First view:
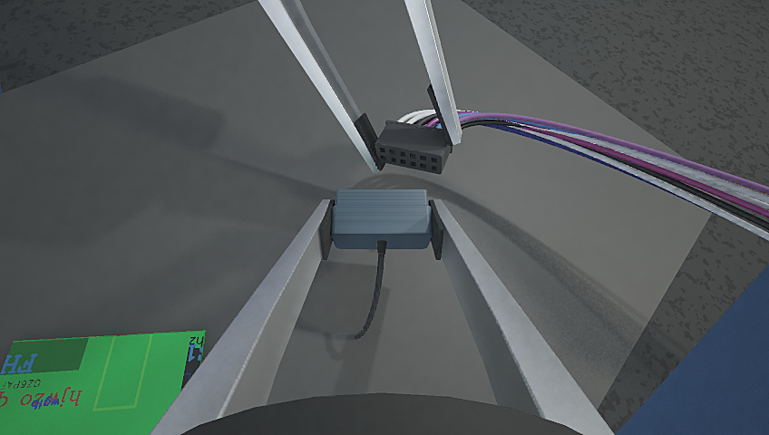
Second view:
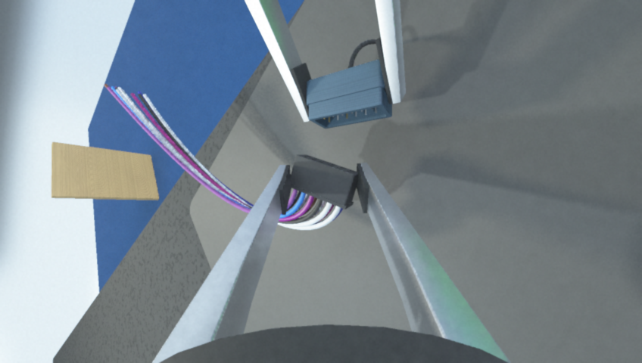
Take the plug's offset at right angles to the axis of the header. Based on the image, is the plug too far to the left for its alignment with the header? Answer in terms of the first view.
No
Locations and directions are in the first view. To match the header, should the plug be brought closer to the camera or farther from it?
Closer
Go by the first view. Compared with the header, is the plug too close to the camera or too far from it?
Too far
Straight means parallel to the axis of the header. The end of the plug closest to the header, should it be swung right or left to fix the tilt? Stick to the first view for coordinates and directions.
It should be swung right.
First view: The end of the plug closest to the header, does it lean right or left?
It leans left.
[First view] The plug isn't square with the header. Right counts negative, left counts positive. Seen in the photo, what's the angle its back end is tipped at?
-22°
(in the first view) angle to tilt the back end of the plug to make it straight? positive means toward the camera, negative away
+10°
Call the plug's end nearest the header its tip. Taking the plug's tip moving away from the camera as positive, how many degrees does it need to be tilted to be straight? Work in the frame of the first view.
10°
